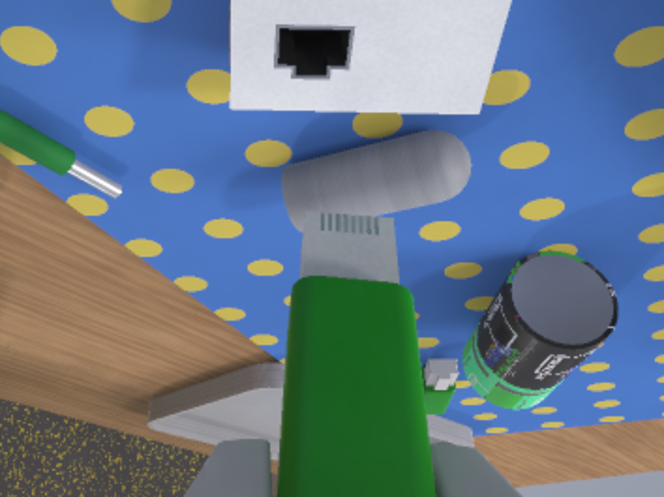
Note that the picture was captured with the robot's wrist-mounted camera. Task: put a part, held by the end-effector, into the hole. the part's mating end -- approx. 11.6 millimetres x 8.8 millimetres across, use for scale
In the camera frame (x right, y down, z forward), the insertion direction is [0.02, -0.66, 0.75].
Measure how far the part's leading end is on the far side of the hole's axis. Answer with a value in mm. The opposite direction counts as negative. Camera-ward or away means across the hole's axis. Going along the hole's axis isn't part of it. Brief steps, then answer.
Tip at [346, 231], hole at [313, 47]
Gap along the axis ≈ 44.1 mm
Pushed straight in, it lands at [324, 60]
Its miss has a component of 14.8 px farther from the camera
Scale that way ≈ 4.84 px/mm
Offset = 14.8 / 4.84 = 3.1 mm
So: 3.1

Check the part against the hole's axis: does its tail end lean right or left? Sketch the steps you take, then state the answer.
Tip at [346, 231]
30 mm back along its center line: [349, 421]
If it were straight, that would be at [372, 431]
The difference has a component of 21.3 px left
At about 9.68 px/mm, that's 21.3 / 9.68 = 2.2 mm
Its tail end leans asin(2.2 / 30) = 4° that way, so its tip points right
So: Left

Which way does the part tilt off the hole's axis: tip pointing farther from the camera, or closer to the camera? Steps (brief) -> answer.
If it were straight, the part would be seen about 45° from end-on
It's seen about 41° from end-on
Its tail end leans 45 - 41 = 4° closer to the camera, so its tip points farther from the camera
So: Farther
